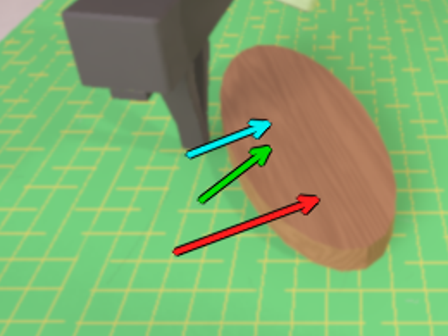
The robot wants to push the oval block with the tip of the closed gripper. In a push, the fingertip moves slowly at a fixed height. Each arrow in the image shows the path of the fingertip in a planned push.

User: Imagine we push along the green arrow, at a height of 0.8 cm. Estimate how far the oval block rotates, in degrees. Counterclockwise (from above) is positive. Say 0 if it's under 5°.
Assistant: 0
